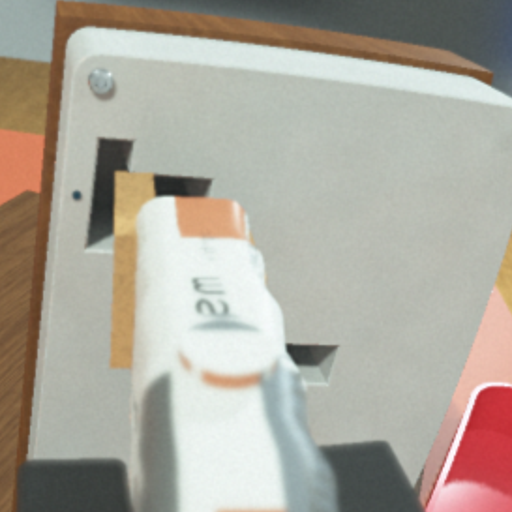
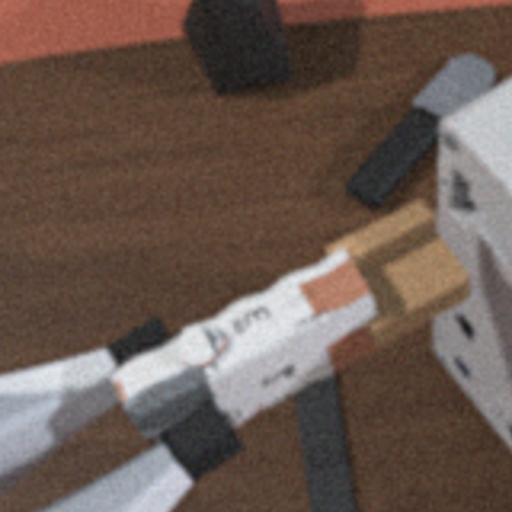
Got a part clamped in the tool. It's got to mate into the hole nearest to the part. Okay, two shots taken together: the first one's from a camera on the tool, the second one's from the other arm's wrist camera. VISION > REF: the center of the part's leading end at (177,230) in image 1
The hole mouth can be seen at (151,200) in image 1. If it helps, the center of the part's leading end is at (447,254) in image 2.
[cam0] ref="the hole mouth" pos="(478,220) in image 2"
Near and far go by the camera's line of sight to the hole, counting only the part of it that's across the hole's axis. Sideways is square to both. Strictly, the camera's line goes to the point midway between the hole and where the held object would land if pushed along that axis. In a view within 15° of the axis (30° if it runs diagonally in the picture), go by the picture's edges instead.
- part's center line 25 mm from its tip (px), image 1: (186,293)
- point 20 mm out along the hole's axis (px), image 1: (166,242)
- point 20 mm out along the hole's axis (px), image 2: (419,258)
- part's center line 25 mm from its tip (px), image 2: (366,297)
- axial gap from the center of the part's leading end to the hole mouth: 13.1 mm
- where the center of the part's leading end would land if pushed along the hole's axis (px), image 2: (485,229)
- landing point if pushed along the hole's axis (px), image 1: (166,204)
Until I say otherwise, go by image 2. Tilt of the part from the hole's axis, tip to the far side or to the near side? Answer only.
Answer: near side
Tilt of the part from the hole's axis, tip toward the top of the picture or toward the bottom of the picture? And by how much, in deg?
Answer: down, 6°
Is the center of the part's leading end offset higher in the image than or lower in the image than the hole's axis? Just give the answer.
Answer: lower
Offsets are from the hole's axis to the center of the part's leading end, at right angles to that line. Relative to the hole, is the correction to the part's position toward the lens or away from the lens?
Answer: Away from the lens
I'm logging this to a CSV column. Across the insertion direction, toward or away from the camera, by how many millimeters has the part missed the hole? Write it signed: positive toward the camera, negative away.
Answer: 0.7
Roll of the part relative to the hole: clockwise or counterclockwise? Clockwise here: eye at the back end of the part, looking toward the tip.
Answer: counterclockwise
